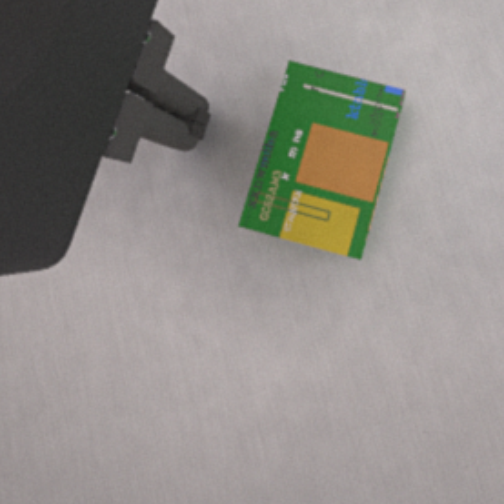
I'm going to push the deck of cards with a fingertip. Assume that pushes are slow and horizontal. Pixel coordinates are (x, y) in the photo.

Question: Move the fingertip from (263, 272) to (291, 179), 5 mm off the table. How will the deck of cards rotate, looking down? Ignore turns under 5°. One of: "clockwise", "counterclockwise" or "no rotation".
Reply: clockwise
